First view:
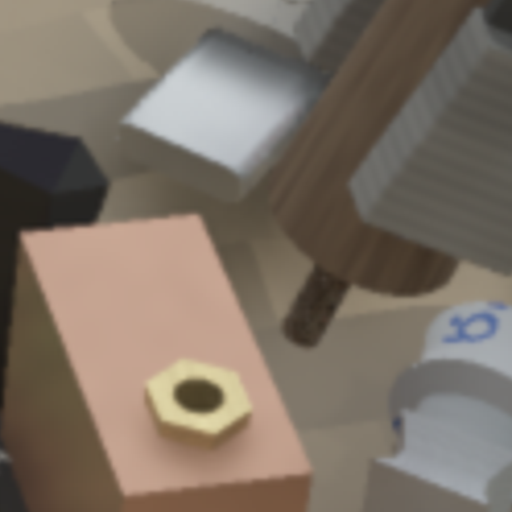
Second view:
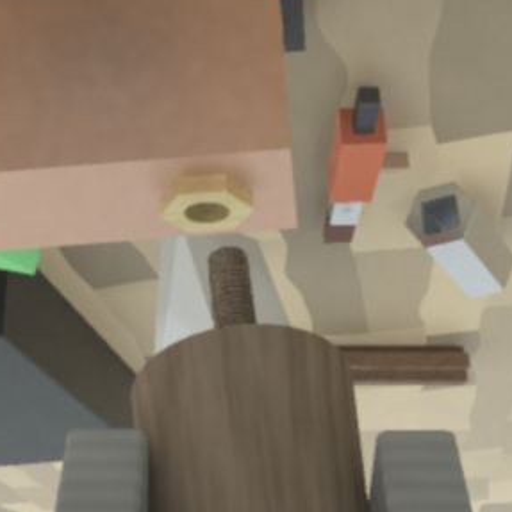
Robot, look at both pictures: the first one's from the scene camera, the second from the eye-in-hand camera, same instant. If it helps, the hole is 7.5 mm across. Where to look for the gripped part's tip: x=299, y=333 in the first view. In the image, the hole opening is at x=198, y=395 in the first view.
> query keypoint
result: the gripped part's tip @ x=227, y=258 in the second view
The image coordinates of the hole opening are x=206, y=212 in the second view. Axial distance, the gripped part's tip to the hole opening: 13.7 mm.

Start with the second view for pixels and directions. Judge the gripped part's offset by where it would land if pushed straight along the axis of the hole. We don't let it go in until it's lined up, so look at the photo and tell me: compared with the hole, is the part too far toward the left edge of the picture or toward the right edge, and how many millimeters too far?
Toward the right edge, 3 mm
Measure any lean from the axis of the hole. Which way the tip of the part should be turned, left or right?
It should be turned to the right.
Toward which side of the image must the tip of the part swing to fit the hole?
Right
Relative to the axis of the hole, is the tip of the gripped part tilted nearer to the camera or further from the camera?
Further
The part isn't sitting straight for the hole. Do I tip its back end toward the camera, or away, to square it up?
Away
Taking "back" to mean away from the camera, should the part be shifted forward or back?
back
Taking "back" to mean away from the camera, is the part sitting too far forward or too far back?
too far forward
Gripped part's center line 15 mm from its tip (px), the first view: x=342, y=258
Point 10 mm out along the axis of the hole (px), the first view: x=205, y=343
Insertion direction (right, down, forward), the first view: [-0.04, 0.84, 0.54]
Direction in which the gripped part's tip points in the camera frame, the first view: [-0.32, 0.78, 0.54]
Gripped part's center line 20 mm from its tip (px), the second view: x=240, y=375
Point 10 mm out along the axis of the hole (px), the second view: x=208, y=269
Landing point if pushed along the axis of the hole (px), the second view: x=224, y=174
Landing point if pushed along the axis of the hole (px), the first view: x=288, y=406
